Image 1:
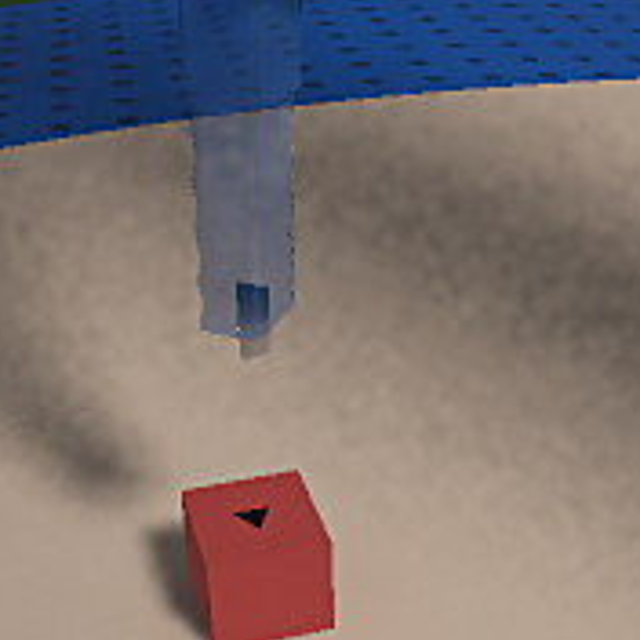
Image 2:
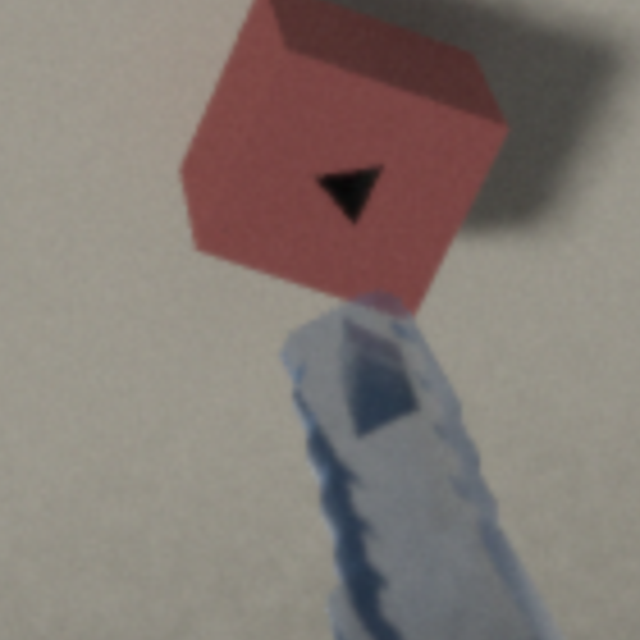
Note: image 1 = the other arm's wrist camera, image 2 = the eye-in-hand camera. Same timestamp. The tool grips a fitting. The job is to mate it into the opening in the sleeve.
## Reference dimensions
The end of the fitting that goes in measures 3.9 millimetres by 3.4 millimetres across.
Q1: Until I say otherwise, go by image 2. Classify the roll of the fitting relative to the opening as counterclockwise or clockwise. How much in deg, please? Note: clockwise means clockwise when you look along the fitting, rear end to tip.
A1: Clockwise, 40°

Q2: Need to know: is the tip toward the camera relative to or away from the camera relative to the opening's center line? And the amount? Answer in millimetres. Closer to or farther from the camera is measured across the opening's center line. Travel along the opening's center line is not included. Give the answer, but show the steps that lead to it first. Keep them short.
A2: Image 2: tip at (360, 344), opening at (350, 189)
Image 1: tip at (250, 352), opening at (254, 516)
Let g be the gap along the axis, d the offset away from image 2's camera, and s the offset to the right in image 2
s ≈ -2.4 mm
In image 2 it looks 8.7 mm out along the axis: 0.43 g + 0.9 d + 0.01 s = 8.7
In image 1 it looks 17.7 mm out along the axis: 0.8 g + 0.47 d + 0.38 s = 17.7
Solving: g = 24.4 mm, d = -2.0 mm
=> Toward, 2.0 mm

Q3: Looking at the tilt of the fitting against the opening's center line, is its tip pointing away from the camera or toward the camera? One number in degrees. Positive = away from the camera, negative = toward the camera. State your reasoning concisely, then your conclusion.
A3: If it were straight, the fitting would be seen about 29° from end-on
It's seen about 29° from end-on
Its rear end leans 29 - 29 = 0°
=> 0
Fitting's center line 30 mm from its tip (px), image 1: (241, 87)
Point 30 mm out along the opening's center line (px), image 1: (242, 295)
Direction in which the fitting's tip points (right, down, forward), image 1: [-0.05, 0.78, 0.62]
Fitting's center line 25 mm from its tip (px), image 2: (431, 575)
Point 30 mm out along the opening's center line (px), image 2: (424, 406)
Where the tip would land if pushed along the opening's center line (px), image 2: (308, 174)
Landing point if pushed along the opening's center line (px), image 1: (259, 531)
